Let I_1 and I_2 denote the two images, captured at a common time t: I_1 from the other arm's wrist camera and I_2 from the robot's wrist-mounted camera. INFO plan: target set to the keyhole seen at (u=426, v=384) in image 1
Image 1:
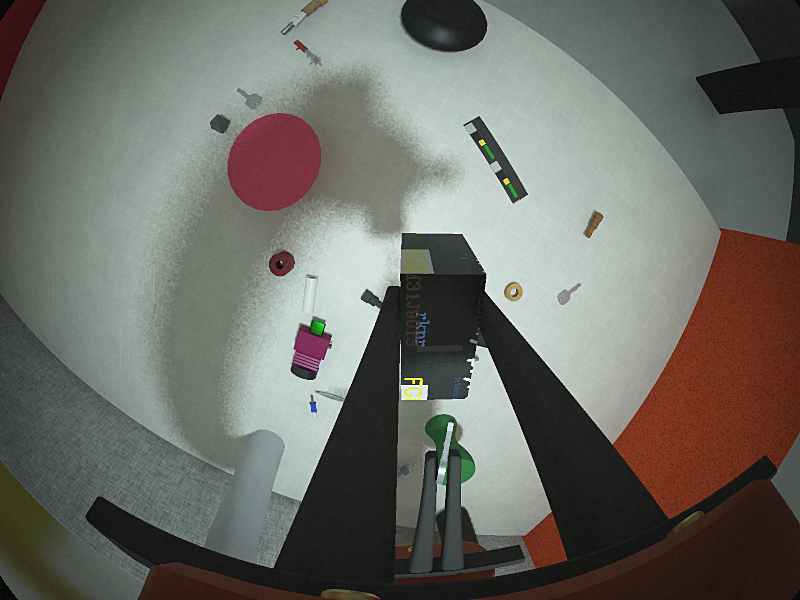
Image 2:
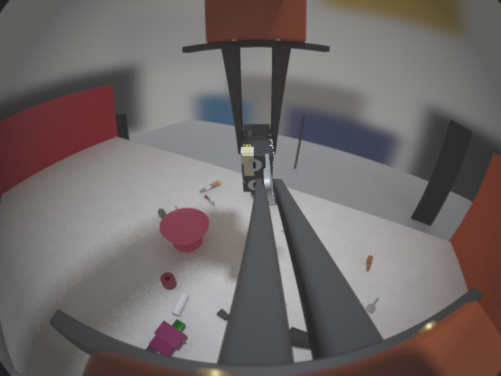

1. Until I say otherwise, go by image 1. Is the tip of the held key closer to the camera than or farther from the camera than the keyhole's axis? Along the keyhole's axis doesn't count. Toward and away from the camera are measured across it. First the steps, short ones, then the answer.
Image 1: tip at (451, 420), keyhole at (426, 384)
Image 2: tip at (267, 155), keyhole at (254, 165)
Let g be the gap along the axis, d the offset away from image 1's camera, and s the offset to the right in image 1
s ≈ 12.9 mm
In image 1 it looks 16.1 mm out along the axis: 0.72 g - 0.7 d + 0.04 s = 16.1
In image 2 it looks -7.9 mm out along the axis: 0.6 g + 0.79 d - 0.14 s = -7.9
Solving: g = 8.1 mm, d = -13.9 mm
Answer: closer
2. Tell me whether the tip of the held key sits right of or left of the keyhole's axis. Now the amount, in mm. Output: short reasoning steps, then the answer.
Tip at (451, 420), keyhole at (426, 384)
Gap along the axis ≈ 8.1 mm
Pushed straight in, it lands at (453, 409)
Its miss has a component of 29.1 px right
Scale that way ≈ 2.26 px/mm
Offset = 29.1 / 2.26 = 12.9 mm
Answer: right, 12.9 mm
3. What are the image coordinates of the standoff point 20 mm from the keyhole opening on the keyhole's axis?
(424, 411)
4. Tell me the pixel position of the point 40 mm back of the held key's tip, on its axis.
(442, 466)
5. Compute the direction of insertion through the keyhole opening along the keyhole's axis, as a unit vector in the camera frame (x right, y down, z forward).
[0.00, -0.88, -0.47]
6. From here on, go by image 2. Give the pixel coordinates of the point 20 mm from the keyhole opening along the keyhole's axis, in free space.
(254, 180)
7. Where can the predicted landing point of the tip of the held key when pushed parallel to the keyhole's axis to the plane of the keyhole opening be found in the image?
(266, 150)
